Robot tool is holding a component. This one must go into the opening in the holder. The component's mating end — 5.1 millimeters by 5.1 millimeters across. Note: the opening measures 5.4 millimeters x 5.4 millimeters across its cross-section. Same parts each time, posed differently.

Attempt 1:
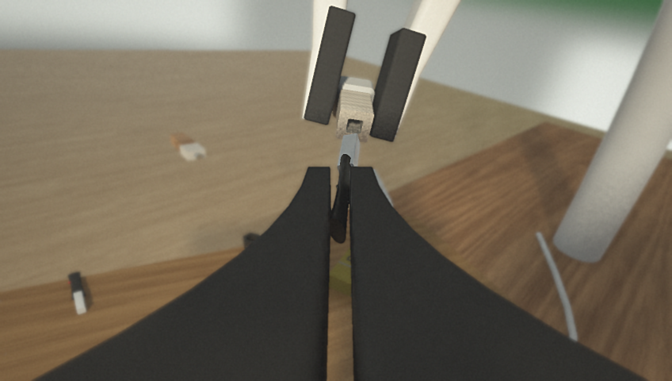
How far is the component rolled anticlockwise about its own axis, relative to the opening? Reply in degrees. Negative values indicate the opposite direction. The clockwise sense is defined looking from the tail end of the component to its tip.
23

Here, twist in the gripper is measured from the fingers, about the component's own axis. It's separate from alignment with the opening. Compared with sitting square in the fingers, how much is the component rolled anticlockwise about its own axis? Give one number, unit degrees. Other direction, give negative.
14

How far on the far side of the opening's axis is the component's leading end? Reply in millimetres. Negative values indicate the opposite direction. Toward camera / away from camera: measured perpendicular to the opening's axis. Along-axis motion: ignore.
2.4

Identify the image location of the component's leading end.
(351, 140)

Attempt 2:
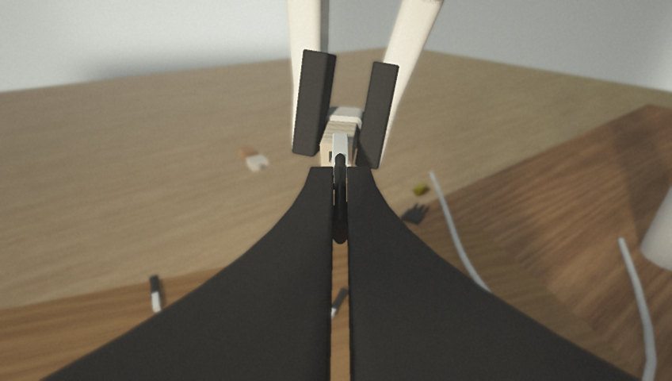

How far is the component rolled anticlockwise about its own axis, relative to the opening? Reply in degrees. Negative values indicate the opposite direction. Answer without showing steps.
0

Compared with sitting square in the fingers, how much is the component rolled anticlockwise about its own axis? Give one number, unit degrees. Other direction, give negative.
0

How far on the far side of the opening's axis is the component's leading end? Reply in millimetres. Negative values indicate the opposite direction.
-10.1

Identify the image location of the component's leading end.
(340, 139)

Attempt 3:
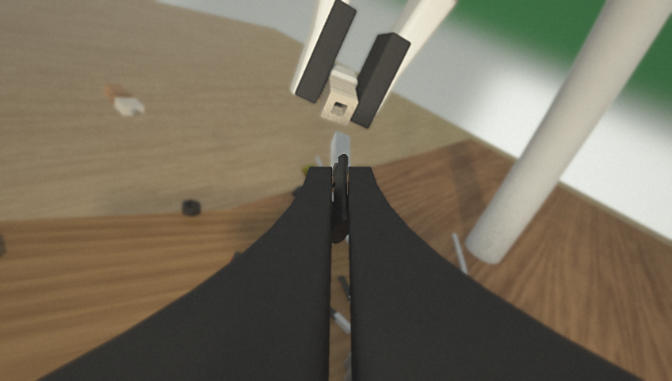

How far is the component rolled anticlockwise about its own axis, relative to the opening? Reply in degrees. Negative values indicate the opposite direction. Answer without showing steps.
2

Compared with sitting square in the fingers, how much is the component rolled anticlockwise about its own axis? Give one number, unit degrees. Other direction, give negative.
-21

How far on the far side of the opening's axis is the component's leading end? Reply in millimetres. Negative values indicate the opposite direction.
-1.5

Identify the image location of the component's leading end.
(340, 139)

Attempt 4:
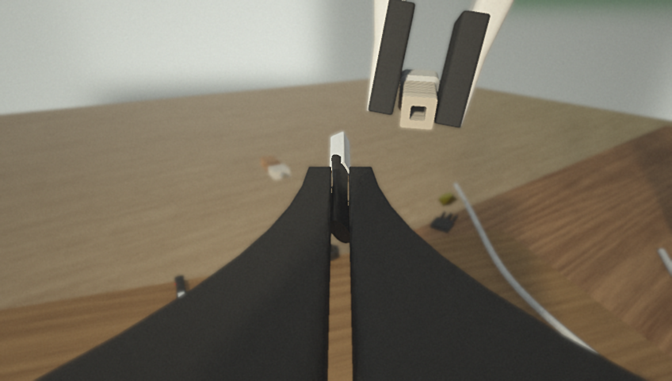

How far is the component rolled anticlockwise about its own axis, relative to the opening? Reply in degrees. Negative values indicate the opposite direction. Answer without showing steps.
26

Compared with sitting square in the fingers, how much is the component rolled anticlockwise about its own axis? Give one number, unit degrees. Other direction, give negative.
26

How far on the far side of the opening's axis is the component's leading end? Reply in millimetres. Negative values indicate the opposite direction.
8.6

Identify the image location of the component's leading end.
(340, 139)

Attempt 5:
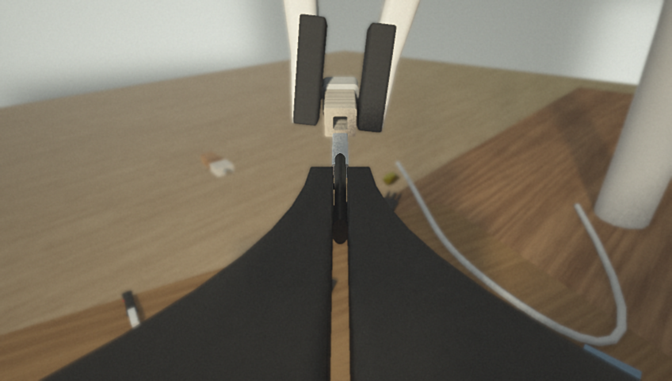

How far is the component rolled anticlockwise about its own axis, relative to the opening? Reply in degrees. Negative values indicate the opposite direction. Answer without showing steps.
0

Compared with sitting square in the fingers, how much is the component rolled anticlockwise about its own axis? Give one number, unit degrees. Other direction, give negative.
0

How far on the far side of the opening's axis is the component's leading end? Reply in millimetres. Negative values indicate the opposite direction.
0.0

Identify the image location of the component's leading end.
(340, 139)

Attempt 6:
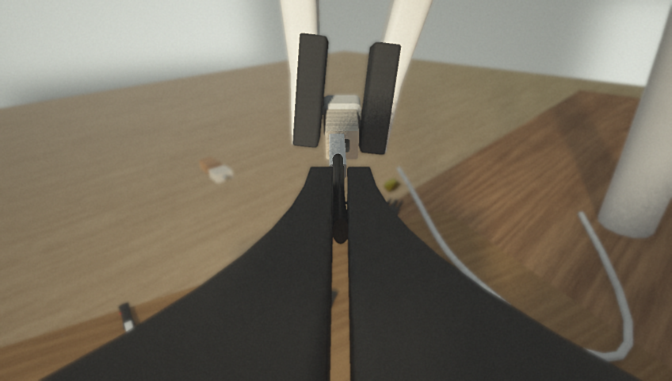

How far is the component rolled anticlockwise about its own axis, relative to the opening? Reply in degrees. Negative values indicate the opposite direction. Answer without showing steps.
0

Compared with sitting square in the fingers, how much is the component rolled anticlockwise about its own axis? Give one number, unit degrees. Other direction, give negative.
0

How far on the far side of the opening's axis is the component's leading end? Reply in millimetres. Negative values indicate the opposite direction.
-3.1

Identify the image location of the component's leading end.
(336, 139)

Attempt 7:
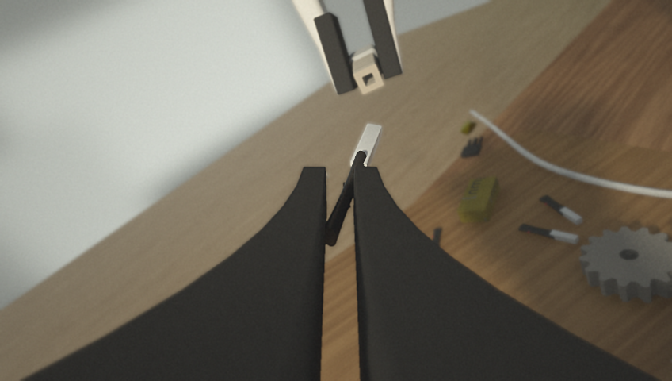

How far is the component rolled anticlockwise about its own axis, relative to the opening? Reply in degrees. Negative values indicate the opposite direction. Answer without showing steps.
-26

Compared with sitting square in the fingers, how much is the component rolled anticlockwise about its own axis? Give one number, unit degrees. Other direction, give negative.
2

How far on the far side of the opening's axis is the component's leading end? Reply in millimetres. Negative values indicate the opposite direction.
-9.3

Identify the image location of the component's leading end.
(374, 130)

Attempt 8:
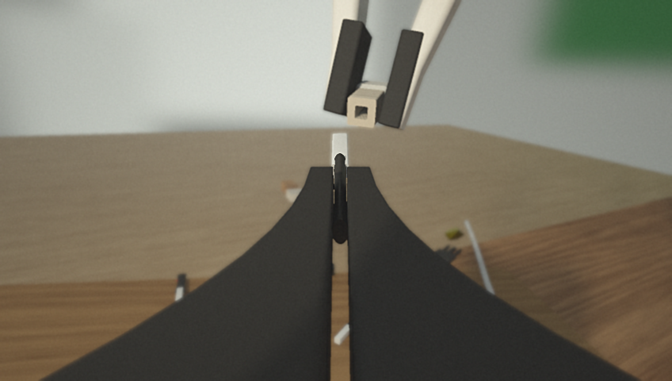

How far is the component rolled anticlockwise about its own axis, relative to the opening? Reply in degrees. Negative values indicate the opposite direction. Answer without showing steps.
1

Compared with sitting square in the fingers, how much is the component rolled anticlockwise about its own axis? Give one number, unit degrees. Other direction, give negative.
1

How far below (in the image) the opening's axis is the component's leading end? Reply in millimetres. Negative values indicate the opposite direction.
1.2

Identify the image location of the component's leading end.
(340, 139)
